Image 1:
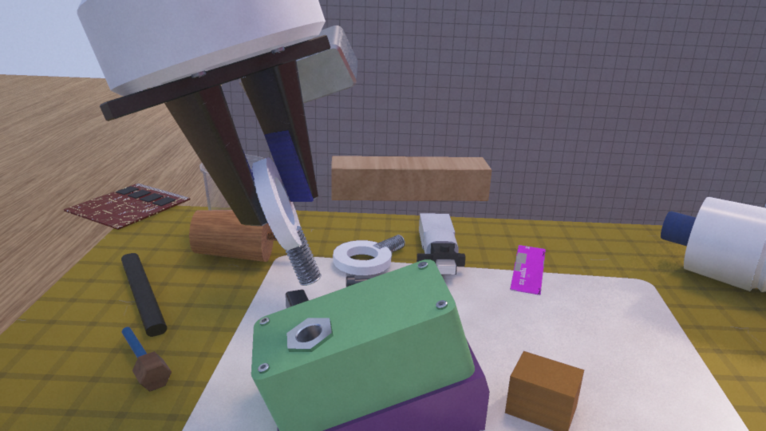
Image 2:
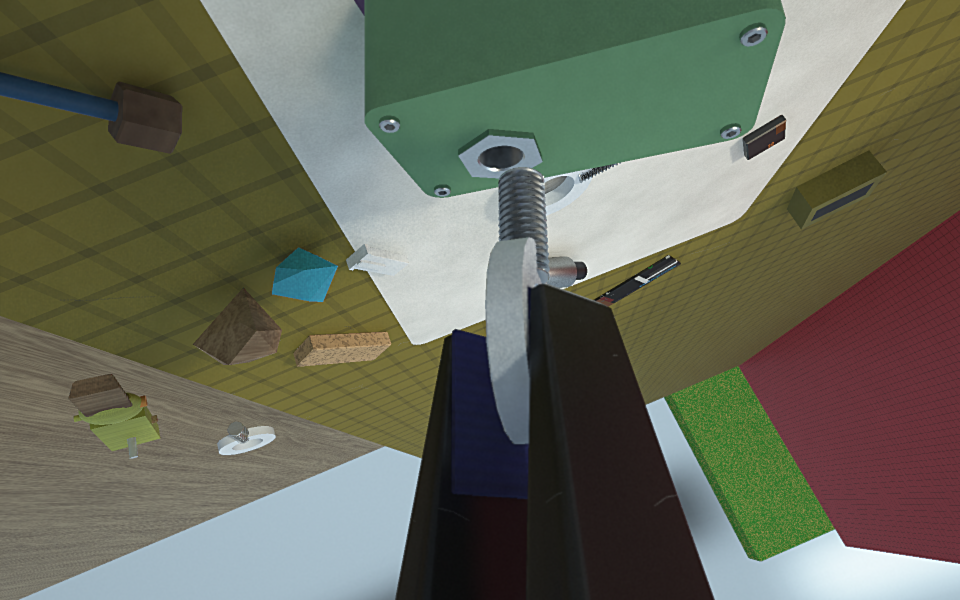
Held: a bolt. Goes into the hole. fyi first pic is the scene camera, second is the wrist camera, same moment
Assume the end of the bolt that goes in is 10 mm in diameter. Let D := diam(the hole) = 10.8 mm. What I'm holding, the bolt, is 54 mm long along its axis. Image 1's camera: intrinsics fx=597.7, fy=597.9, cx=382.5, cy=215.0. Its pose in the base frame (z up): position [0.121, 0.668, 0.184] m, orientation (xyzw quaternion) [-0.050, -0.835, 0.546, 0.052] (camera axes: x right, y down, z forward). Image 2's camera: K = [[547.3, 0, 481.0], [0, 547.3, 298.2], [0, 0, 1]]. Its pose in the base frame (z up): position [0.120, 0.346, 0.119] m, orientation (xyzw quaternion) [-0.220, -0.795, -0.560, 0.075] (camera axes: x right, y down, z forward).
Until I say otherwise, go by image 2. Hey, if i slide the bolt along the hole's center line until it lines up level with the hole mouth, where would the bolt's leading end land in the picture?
(515, 119)
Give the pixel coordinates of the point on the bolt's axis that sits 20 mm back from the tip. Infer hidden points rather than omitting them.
(523, 264)
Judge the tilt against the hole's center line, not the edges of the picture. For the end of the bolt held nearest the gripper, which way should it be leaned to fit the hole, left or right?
right
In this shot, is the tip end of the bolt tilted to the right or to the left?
It's tilted to the right.
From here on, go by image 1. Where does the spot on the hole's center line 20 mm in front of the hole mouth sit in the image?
(291, 293)
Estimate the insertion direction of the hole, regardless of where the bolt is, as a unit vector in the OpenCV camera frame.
[0.29, 0.86, 0.43]
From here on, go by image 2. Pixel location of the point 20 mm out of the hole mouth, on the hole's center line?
(507, 233)
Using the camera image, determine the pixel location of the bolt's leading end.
(521, 180)
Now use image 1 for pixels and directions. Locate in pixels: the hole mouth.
(308, 332)
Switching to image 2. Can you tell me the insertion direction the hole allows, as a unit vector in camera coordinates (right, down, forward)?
[-0.06, -0.95, 0.29]
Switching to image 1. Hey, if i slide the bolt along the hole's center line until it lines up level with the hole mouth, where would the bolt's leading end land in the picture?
(322, 308)
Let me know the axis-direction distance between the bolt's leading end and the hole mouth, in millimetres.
14.9
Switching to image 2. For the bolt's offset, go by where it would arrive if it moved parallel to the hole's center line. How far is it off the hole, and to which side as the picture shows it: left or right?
4.1 mm to the right
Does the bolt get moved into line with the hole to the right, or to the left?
left
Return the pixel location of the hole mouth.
(501, 158)
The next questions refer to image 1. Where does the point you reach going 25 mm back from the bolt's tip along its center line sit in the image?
(288, 227)
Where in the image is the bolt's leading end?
(310, 280)
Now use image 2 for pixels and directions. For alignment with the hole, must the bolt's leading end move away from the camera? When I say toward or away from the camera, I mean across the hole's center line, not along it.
Yes
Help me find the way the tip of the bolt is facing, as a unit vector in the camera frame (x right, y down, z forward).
[0.00, -0.92, 0.40]
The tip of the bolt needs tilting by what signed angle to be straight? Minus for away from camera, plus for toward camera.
+6.7°
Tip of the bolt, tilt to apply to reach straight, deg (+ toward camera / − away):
6.7°
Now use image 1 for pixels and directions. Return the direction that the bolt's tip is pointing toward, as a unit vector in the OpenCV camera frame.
[0.33, 0.89, 0.31]
